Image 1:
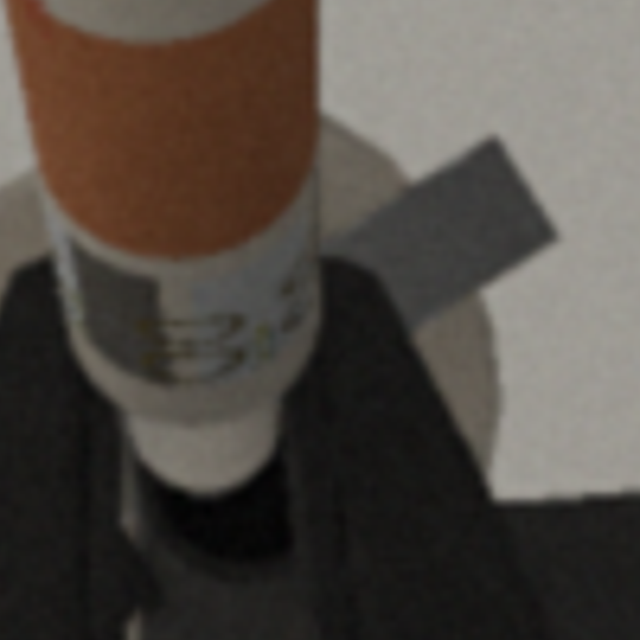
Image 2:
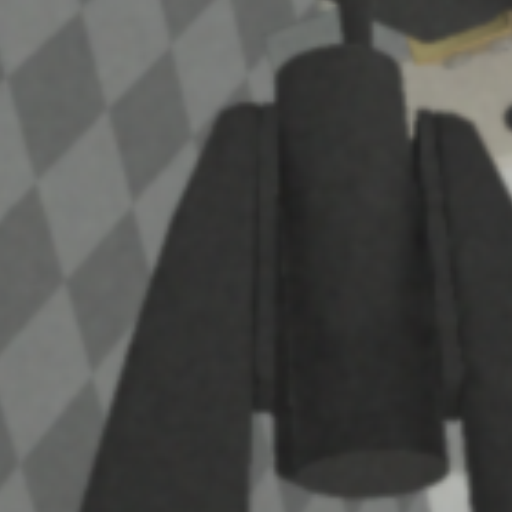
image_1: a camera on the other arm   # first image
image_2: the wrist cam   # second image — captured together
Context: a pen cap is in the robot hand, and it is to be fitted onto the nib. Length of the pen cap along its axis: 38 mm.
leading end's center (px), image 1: [242, 472]
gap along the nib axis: 2.4 mm
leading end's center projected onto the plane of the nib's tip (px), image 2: [337, 55]
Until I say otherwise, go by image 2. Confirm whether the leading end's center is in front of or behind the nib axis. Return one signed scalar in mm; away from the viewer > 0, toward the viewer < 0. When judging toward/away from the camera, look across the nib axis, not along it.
0.0
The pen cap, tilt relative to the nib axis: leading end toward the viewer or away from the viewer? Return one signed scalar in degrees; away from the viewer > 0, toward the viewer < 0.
1
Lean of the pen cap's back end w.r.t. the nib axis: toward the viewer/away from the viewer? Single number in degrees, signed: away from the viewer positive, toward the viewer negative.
-1
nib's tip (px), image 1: [210, 476]
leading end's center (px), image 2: [337, 76]
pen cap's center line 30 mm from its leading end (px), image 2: [364, 375]
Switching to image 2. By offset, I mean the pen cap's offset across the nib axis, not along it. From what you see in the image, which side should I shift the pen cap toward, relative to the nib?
The right
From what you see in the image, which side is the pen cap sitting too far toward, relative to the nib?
The left
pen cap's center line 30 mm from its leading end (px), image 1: [230, 611]
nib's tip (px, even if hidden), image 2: [357, 54]
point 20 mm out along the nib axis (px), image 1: [220, 573]
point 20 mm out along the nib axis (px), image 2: [366, 243]
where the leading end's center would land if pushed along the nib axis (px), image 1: [242, 459]
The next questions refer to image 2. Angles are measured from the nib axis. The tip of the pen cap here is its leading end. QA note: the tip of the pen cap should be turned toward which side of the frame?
Right
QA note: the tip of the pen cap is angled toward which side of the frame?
Left
